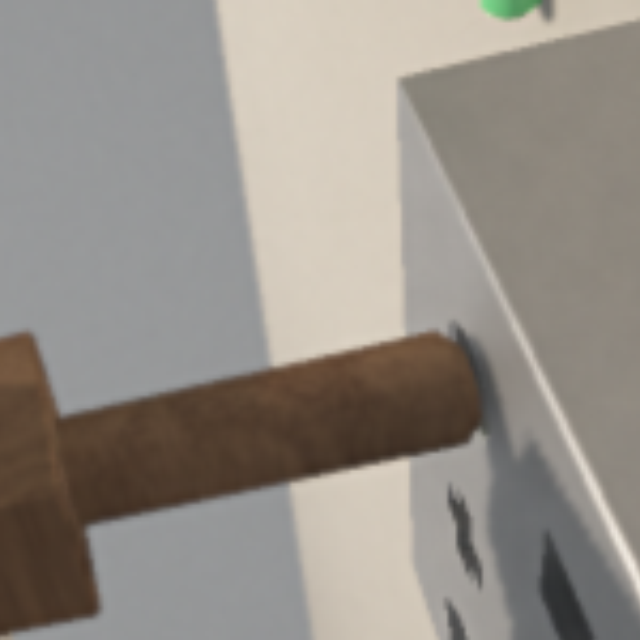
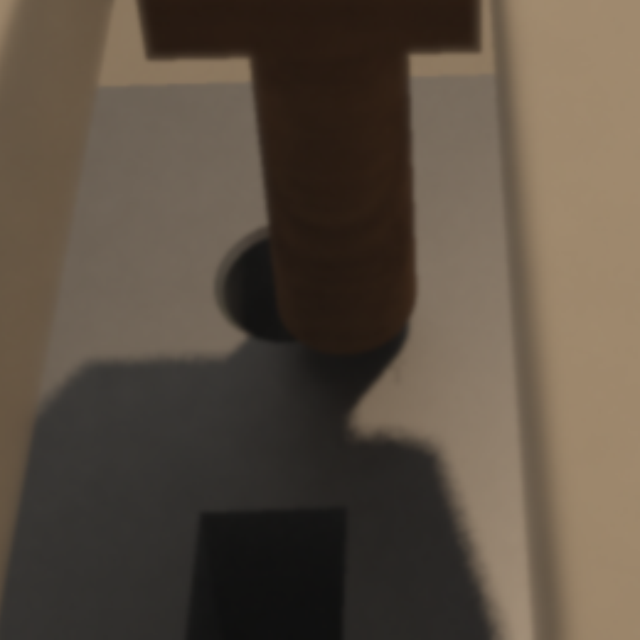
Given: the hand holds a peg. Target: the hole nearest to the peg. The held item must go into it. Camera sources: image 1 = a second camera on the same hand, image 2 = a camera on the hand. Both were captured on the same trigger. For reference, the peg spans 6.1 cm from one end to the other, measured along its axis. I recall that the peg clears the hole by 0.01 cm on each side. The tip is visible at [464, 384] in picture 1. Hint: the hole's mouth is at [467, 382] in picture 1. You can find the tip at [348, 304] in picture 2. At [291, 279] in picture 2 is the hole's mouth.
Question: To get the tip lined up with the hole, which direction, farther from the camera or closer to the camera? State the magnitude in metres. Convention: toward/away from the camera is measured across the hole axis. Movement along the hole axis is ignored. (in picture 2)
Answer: farther, 0.004 m

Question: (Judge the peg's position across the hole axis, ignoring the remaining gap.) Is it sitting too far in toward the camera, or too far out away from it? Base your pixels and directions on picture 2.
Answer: Too far in toward the camera

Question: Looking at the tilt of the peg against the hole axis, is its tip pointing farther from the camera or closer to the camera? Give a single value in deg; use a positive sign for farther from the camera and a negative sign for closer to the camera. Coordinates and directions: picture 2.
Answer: 3

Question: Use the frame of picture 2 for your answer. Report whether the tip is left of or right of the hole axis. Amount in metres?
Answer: right, 0.004 m

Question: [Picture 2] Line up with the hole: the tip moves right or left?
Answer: left
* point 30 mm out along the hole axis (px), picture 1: [128, 447]
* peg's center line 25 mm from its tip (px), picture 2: [329, 56]
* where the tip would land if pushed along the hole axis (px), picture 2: [349, 317]
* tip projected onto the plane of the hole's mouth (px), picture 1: [481, 381]
